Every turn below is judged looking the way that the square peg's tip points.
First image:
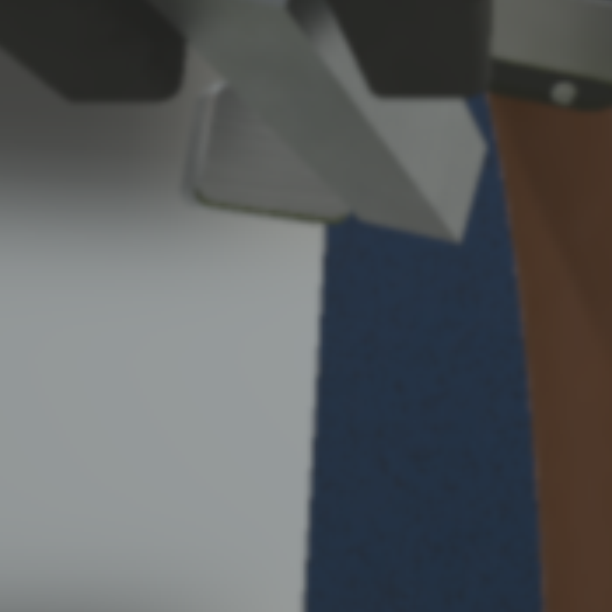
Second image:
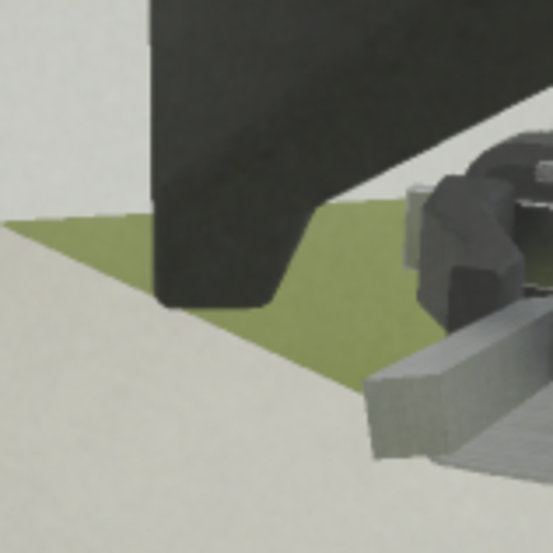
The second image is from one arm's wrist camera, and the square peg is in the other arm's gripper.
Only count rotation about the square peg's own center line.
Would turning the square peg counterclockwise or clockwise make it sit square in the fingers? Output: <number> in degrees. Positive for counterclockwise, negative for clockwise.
14
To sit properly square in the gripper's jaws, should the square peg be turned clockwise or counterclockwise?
Counterclockwise
